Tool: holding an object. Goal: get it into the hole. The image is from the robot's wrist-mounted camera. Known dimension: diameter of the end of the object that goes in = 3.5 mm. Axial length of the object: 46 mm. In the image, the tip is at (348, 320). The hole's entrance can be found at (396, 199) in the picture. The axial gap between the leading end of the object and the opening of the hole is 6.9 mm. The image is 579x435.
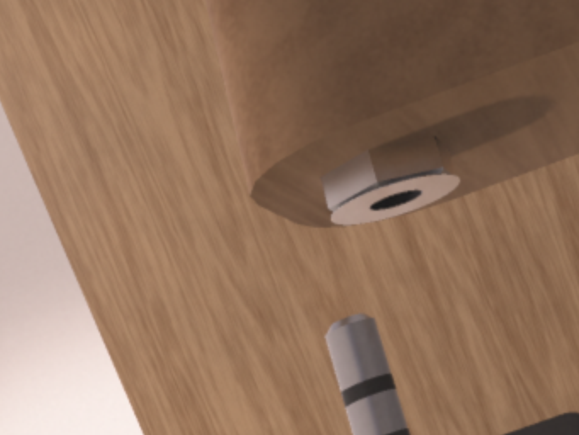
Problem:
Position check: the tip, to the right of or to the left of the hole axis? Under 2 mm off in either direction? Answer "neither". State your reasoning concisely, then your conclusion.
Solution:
Tip at (348, 320), hole at (396, 199)
Gap along the axis ≈ 6.9 mm
Pushed straight in, it lands at (322, 220)
Its miss has a component of 76.1 px to the left
Scale that way ≈ 14.39 px/mm
Offset = 76.1 / 14.39 = 5.3 mm
Final answer: Left

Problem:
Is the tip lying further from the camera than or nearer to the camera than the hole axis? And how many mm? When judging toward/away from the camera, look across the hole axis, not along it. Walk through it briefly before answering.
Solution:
Tip at (348, 320), hole at (396, 199)
Gap along the axis ≈ 6.9 mm
Pushed straight in, it lands at (322, 220)
Its miss has a component of 1.4 px nearer to the camera
Scale that way ≈ 3.32 px/mm
Offset = 1.4 / 3.32 = 0.4 mm
Final answer: Nearer, 0.4 mm

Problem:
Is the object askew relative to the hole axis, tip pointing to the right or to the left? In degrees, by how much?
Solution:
Left, 2 degrees

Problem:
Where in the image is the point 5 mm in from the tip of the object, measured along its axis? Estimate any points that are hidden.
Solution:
(370, 395)

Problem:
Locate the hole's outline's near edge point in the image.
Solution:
(395, 193)

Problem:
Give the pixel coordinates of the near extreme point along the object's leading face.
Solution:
(346, 317)
